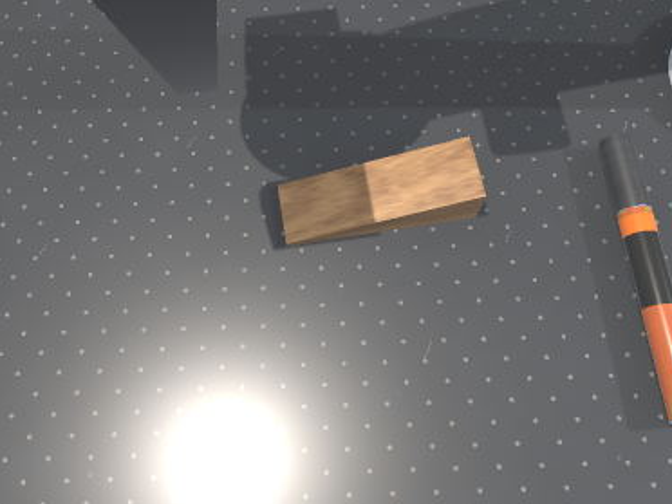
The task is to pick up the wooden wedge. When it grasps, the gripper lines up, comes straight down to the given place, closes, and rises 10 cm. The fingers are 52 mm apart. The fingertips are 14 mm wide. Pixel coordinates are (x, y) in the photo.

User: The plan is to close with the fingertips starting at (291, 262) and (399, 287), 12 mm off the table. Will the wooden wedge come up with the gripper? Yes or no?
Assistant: No
